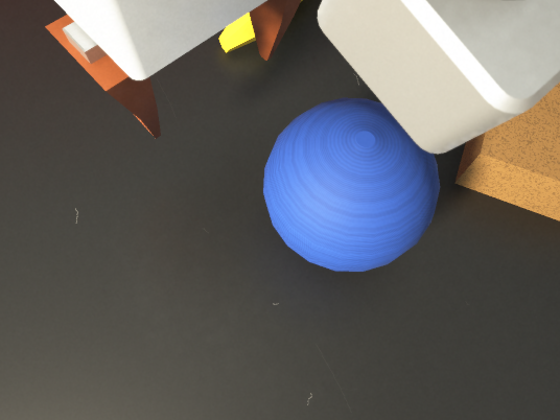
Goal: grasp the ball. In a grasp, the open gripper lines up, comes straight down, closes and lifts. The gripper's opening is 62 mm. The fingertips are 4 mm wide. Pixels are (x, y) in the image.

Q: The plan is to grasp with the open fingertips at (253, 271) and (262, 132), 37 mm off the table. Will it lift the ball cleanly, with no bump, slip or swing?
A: No
